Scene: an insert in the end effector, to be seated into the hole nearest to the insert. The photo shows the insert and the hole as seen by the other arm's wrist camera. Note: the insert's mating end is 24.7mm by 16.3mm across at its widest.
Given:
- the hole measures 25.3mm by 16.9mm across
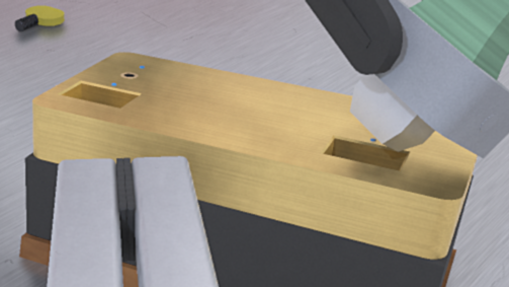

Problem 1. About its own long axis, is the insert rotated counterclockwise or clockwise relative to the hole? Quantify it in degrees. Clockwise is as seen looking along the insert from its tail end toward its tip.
31° clockwise
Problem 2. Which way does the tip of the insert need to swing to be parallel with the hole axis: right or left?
right
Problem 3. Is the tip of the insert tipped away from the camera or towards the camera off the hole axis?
towards
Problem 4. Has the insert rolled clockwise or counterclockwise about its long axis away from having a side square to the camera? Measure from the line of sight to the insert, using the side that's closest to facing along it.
clockwise
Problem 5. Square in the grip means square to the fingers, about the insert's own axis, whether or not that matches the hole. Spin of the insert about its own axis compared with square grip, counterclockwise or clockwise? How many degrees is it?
6° counterclockwise
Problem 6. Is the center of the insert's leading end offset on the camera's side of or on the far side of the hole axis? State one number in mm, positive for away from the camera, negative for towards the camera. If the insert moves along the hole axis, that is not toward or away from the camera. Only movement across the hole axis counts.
2
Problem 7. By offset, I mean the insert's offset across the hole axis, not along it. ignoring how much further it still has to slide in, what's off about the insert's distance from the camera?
it's too far
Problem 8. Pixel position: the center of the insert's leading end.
(373, 131)
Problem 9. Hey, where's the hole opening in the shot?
(365, 152)
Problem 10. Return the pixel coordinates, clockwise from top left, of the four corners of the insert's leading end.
(349, 111), (366, 119), (398, 151), (381, 143)
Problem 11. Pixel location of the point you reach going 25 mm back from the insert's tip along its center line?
(427, 72)
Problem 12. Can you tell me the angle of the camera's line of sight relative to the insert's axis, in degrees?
82
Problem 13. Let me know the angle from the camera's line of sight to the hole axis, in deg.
68
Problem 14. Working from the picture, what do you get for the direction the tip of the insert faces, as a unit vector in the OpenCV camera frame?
[-0.58, 0.70, 0.41]
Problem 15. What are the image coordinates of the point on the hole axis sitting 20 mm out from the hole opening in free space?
(377, 95)
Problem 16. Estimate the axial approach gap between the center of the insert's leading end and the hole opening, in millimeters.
7
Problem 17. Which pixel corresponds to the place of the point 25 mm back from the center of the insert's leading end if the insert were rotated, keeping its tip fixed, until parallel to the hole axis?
(389, 58)
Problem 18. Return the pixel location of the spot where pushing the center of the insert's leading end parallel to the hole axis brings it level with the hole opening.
(369, 150)
